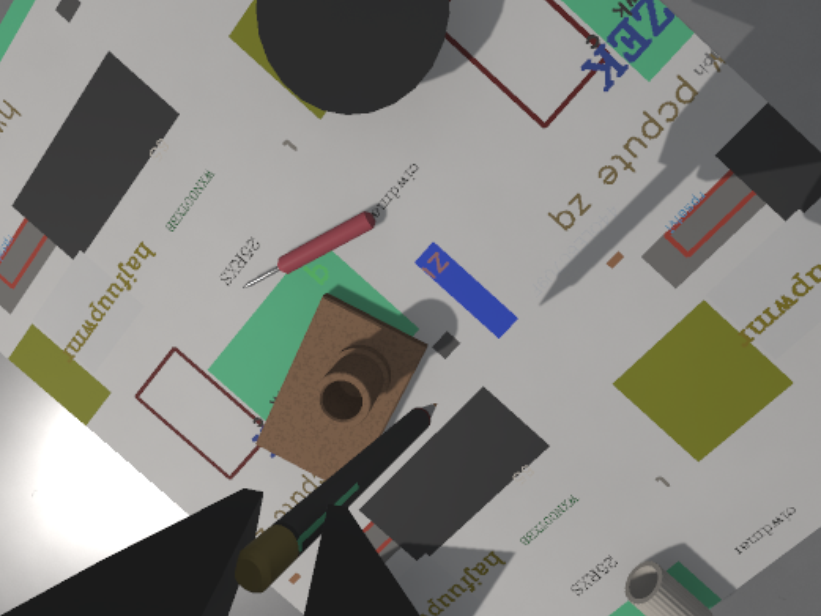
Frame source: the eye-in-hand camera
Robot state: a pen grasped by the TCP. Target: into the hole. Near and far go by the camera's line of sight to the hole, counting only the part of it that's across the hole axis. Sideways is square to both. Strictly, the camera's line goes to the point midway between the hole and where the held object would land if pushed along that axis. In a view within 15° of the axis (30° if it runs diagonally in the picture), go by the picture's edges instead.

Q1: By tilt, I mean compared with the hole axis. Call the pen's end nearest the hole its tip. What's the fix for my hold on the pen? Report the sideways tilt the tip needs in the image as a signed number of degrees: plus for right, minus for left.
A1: -13°

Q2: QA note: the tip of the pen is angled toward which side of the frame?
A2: Right

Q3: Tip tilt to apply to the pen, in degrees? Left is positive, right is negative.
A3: +13°

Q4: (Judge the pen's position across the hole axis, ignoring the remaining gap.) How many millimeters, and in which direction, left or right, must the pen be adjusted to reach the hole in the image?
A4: 29.1 mm, left

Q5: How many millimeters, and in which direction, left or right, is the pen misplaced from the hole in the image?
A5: 29.1 mm, right

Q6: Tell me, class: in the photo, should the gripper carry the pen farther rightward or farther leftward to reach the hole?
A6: It should carry it farther leftward.

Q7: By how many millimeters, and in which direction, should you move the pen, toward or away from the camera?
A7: 18.0 mm away from the camera

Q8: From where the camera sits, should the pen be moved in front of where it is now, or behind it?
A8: behind

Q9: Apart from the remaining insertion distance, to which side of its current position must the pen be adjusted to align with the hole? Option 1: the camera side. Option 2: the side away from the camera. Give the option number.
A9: 2
